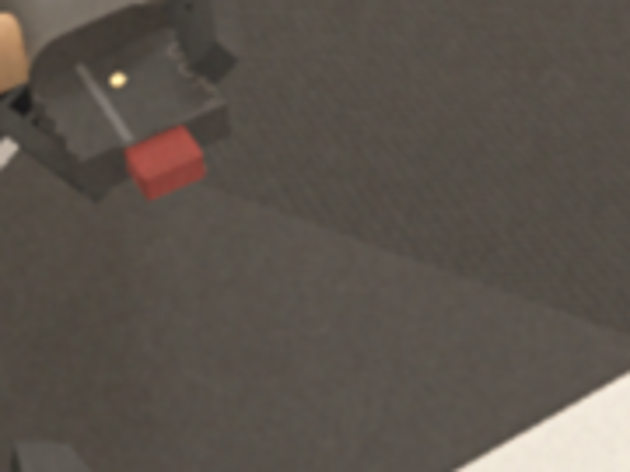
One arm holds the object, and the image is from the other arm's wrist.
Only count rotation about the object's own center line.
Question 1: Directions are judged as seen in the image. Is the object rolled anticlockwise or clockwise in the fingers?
clockwise

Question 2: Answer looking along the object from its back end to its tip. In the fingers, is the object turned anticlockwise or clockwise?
anticlockwise
